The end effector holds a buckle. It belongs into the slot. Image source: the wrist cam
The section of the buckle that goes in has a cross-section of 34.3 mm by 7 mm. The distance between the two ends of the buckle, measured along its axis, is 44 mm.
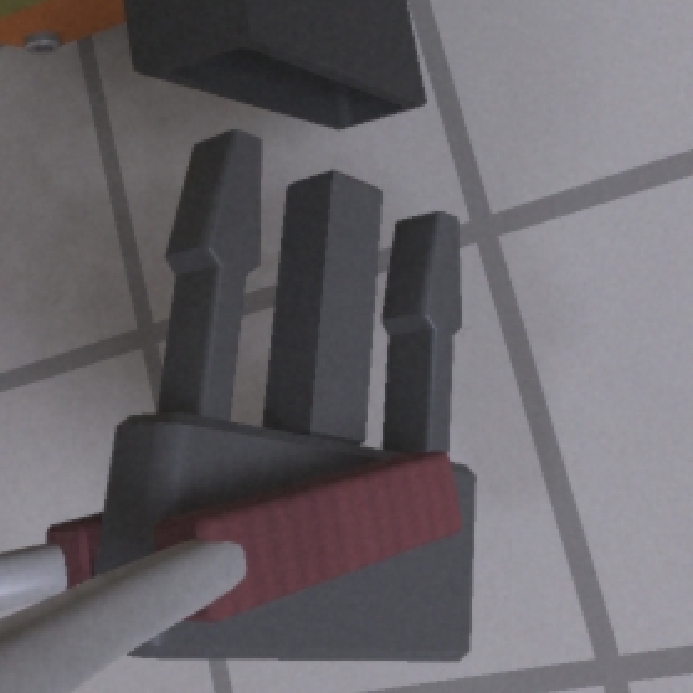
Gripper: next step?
Tilt the buckle's rear end 14° right and 11° away from the camera, pivoting on its leading end. Twist it 20° clockwise, as seen from its rear end. Shift the buckle 2 mm left and 6 mm toward the camera. Then push it straight in.
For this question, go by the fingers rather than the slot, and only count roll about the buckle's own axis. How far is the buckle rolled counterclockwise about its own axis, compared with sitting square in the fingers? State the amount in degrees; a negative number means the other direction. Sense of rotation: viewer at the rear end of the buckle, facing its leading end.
0
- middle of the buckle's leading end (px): (334, 184)
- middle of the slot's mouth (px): (302, 92)
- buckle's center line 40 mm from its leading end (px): (298, 609)
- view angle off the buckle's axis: 70°
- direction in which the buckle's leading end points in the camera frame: [0.08, -0.93, 0.35]
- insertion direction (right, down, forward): [-0.17, -0.97, 0.18]
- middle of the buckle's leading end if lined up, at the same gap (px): (317, 177)
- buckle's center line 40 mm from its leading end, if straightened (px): (407, 594)
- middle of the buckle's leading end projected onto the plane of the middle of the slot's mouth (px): (320, 103)
